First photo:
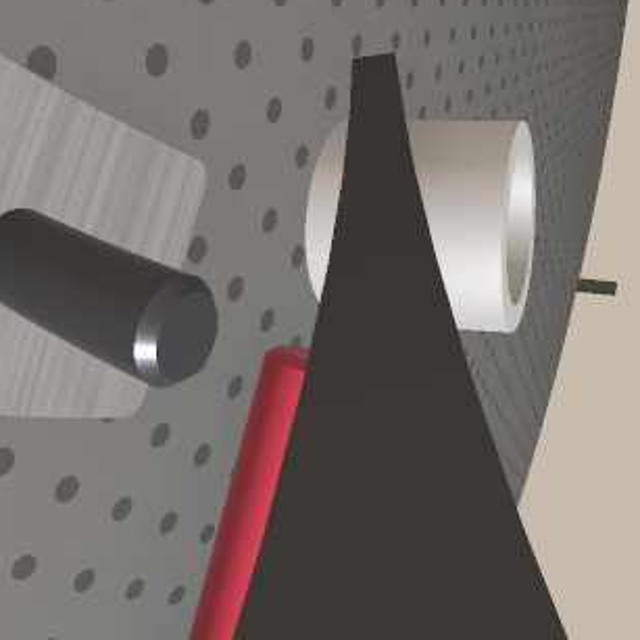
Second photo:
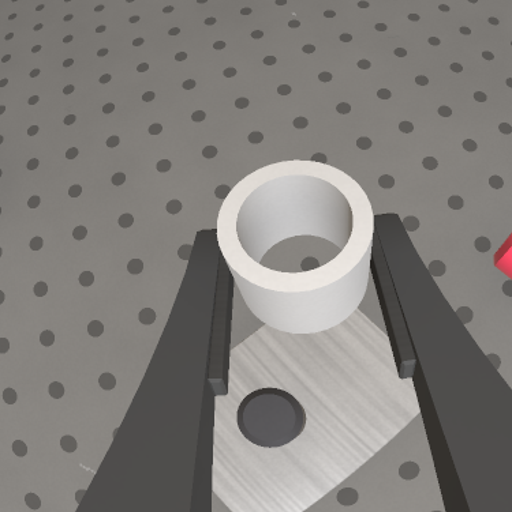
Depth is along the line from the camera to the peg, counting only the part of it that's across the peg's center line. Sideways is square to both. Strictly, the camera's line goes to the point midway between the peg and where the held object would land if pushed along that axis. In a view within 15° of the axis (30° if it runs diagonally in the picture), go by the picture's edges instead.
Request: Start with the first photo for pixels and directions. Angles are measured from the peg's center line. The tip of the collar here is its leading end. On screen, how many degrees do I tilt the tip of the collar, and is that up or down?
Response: 7°, up

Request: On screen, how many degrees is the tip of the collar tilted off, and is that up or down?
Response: 7°, down

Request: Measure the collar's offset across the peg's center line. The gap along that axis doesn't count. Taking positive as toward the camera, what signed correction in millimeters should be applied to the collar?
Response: +23.7 mm

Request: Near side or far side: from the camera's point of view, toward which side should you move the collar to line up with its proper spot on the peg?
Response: Near side

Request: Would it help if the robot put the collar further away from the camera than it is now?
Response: No

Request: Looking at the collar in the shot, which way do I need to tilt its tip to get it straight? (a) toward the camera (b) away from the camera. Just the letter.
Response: b

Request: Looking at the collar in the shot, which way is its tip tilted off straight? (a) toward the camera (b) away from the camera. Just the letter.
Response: a

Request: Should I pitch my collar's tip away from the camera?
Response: Yes.

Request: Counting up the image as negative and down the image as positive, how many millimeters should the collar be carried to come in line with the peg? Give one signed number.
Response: +18.4 mm

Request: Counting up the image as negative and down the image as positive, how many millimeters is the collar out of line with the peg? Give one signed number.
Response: -18.4 mm
